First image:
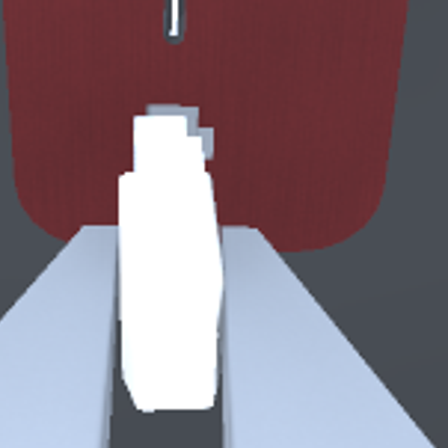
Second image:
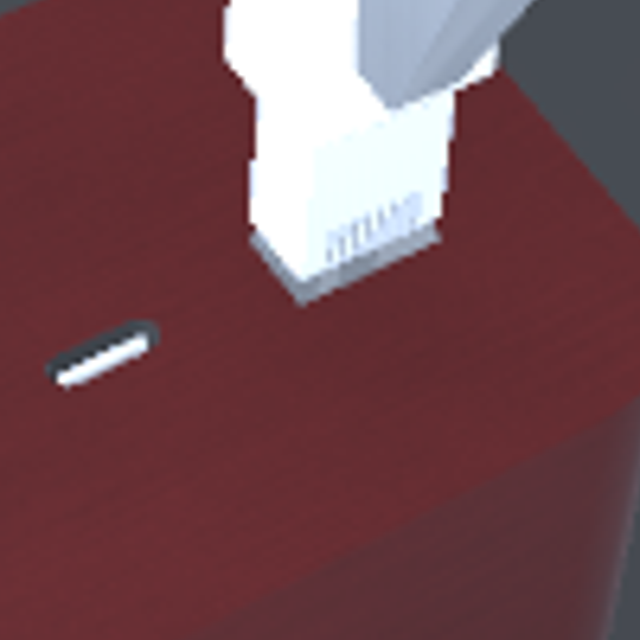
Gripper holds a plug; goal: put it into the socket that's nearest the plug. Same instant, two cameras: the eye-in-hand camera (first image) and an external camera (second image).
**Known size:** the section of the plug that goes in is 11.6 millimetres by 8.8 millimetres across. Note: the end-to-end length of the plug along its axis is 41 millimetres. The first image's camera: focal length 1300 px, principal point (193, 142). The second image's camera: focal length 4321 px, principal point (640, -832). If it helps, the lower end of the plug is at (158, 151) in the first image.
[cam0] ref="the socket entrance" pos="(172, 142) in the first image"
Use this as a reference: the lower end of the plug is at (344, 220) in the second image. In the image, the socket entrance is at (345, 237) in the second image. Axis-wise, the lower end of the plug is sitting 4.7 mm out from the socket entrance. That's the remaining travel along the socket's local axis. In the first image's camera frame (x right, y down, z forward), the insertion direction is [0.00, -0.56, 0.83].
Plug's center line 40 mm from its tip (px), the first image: (175, 363)
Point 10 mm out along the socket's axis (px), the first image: (171, 184)
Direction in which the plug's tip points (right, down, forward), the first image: [-0.07, -0.57, 0.82]
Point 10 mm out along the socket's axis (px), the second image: (358, 143)
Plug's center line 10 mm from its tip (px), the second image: (355, 117)
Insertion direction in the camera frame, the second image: [-0.13, 0.80, 0.59]
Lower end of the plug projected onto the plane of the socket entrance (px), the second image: (338, 264)
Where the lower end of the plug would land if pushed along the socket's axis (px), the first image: (159, 132)

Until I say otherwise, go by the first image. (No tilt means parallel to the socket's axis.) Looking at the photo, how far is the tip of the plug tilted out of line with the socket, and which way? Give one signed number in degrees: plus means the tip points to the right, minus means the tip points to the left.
-4°

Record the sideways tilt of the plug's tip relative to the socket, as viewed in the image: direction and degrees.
Left, 4°

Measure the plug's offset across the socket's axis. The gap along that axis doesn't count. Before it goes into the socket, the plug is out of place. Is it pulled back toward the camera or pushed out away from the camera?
Pulled back

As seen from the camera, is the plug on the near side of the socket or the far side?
near

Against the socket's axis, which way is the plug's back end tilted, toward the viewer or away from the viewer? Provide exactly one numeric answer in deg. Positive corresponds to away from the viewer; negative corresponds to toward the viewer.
1

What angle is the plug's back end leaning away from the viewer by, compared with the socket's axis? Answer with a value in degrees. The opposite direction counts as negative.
1

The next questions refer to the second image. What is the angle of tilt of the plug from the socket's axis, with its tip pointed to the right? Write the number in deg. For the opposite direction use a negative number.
1
